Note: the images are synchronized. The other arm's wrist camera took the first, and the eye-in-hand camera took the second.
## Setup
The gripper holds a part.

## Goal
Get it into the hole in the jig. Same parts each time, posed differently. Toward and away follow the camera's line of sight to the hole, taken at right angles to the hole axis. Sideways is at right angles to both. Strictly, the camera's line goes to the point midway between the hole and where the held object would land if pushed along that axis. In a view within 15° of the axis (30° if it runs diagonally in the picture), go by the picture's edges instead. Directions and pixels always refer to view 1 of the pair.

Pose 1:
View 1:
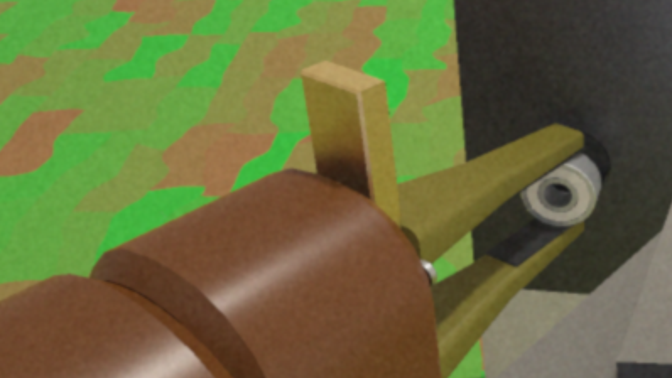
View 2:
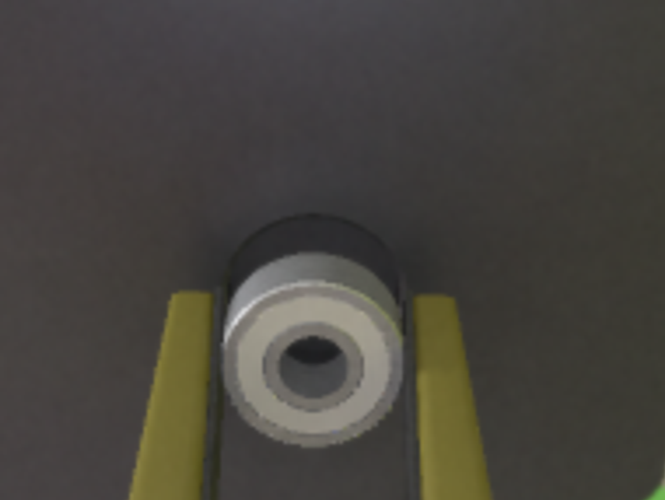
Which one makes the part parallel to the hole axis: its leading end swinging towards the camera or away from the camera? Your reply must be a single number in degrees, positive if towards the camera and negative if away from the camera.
0
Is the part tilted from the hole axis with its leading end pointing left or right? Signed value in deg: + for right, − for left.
0
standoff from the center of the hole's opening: 8.0 mm

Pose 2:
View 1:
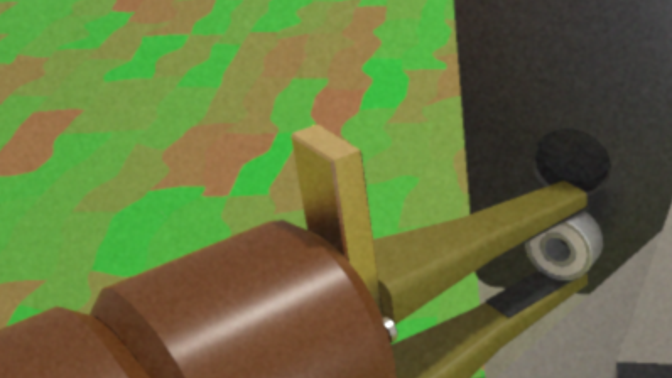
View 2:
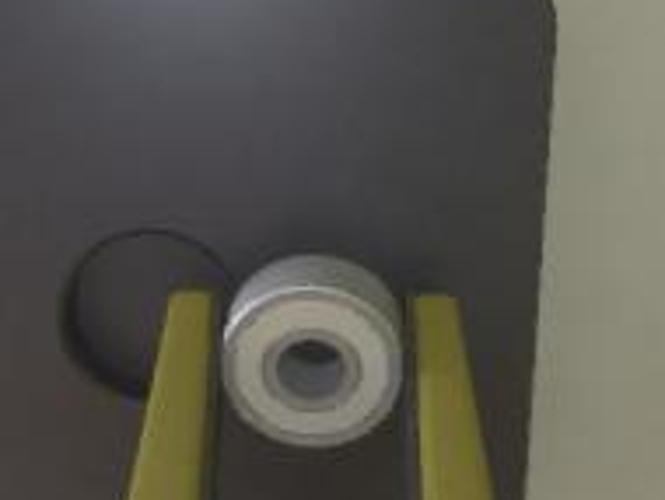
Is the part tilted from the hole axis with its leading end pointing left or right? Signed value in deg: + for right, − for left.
13
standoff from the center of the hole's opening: 6.6 mm

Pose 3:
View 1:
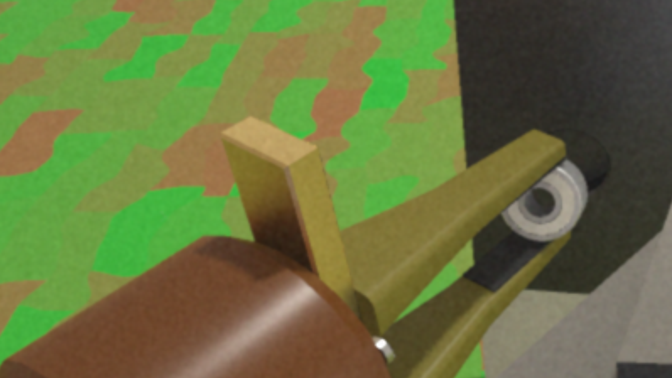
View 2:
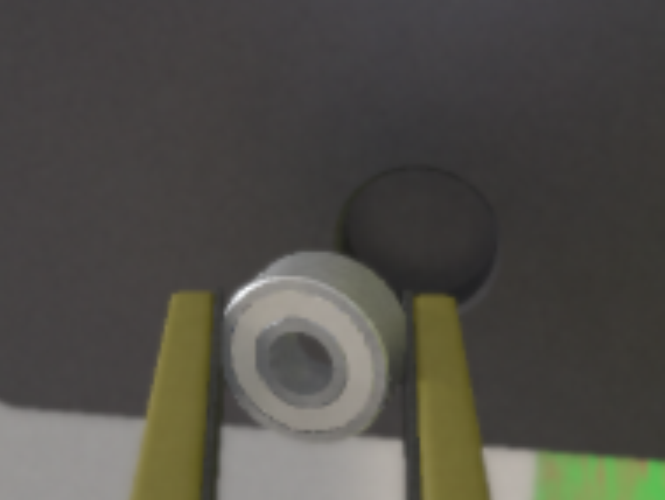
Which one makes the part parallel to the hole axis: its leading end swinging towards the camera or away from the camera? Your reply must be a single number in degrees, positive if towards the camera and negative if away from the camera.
13
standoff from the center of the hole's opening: 25.6 mm

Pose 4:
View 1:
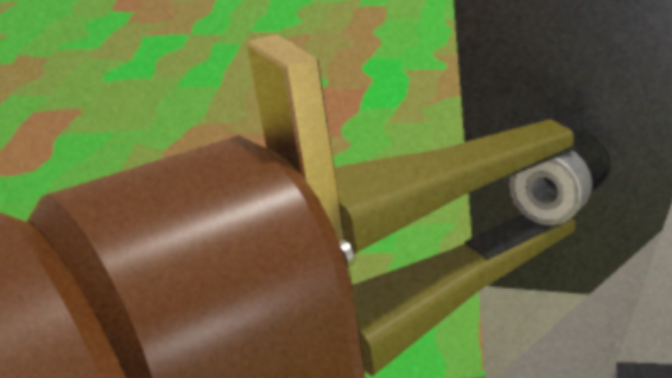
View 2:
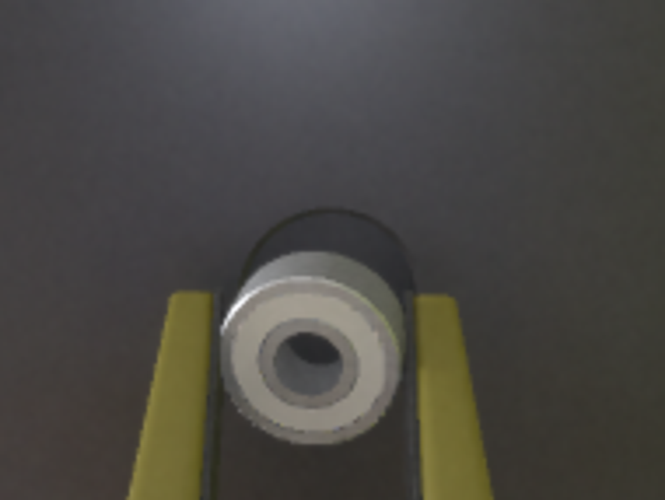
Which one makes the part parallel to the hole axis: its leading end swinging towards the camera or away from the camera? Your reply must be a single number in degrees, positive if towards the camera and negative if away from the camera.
4
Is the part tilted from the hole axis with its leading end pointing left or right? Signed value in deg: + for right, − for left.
13
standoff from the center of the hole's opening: 10.1 mm

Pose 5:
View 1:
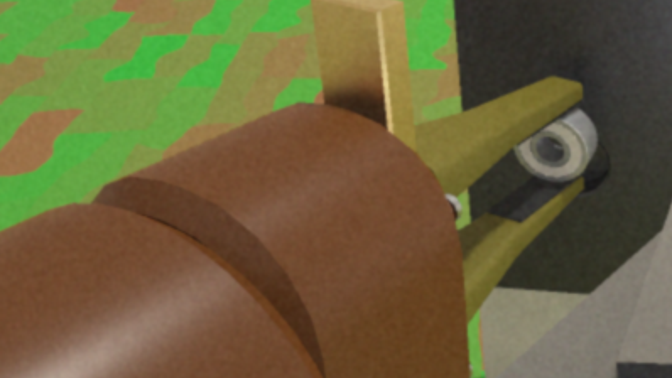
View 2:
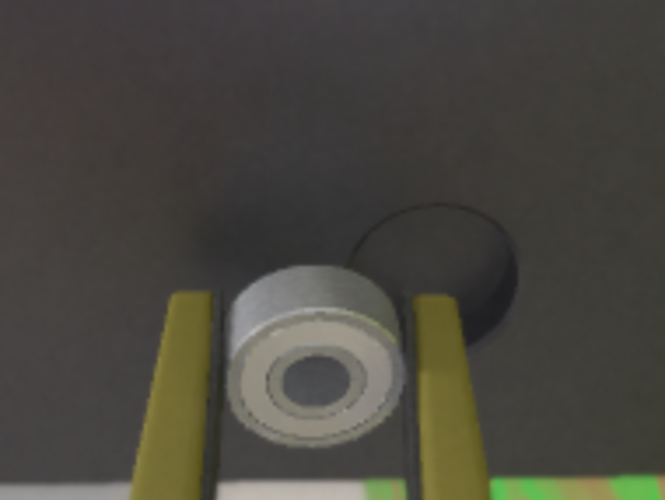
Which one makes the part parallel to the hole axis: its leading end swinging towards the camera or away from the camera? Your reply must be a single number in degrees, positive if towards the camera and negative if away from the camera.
-5
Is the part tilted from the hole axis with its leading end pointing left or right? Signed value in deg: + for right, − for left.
5
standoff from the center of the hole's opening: 9.7 mm

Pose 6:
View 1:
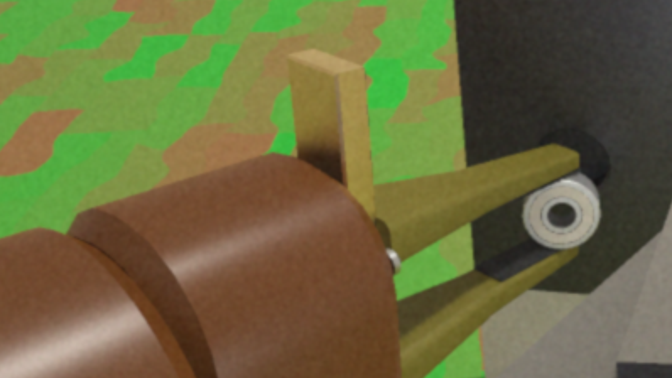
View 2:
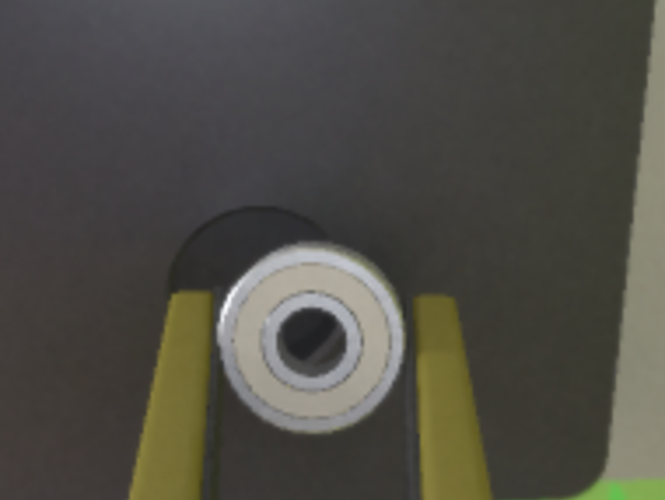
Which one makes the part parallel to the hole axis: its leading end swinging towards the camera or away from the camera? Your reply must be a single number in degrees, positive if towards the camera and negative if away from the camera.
12
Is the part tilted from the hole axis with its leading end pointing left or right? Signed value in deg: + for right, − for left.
-9
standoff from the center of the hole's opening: 10.7 mm
